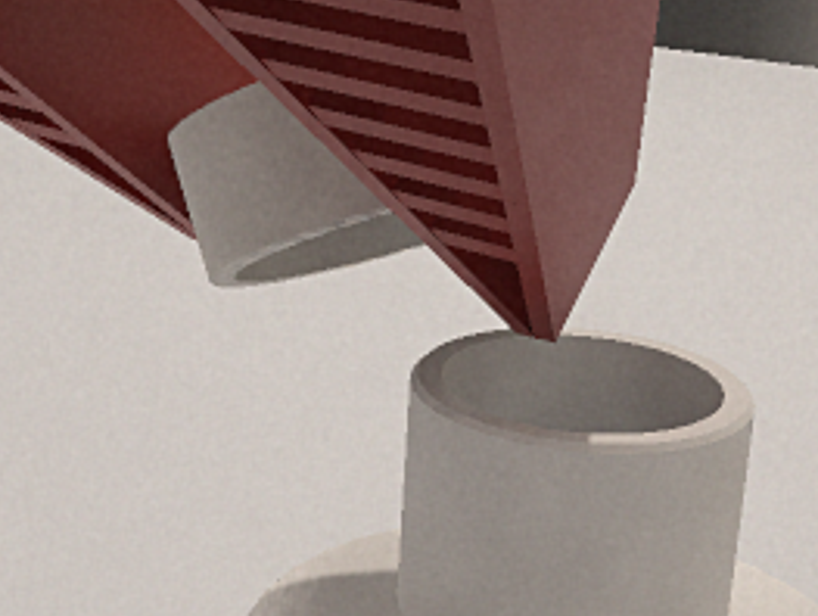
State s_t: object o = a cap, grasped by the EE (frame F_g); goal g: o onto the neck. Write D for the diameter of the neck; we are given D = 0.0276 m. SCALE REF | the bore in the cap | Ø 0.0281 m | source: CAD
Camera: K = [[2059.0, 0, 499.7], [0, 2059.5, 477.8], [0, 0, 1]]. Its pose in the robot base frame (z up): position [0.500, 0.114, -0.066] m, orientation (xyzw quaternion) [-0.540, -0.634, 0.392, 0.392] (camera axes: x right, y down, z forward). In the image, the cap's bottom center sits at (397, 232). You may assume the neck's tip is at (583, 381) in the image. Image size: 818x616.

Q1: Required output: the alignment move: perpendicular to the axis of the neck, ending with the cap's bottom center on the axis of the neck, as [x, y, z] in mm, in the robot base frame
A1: [9.2, 16.9, 0.0]
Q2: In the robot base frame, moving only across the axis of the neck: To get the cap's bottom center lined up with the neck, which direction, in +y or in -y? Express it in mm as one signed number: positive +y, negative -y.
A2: 16.9
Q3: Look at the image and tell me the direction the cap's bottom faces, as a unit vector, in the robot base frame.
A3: [0.32, 0.38, -0.87]
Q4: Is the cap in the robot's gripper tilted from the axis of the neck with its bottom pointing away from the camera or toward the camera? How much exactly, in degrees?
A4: 22° toward
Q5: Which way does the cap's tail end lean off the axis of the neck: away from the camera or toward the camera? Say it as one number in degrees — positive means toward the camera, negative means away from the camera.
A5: -22
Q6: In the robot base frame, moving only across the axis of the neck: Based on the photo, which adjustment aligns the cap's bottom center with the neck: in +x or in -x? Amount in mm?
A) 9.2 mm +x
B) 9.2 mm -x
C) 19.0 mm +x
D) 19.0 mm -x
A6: A
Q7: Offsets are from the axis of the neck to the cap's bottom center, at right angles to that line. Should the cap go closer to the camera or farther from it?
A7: Closer
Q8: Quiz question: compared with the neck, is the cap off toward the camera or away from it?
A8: Away from it
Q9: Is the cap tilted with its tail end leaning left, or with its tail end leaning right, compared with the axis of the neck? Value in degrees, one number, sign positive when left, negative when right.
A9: 20
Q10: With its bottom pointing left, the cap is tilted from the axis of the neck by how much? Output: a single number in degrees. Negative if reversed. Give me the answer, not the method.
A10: -20
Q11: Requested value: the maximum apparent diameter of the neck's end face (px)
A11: 332
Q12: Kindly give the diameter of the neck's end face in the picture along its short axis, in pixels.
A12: 113
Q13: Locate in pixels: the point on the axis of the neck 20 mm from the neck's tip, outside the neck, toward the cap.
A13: (606, 134)
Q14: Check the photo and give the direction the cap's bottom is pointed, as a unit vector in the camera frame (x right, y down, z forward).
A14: [0.28, 0.96, 0.01]
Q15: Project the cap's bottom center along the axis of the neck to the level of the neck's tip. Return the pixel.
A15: (392, 323)
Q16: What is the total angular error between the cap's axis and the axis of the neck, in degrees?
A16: 30
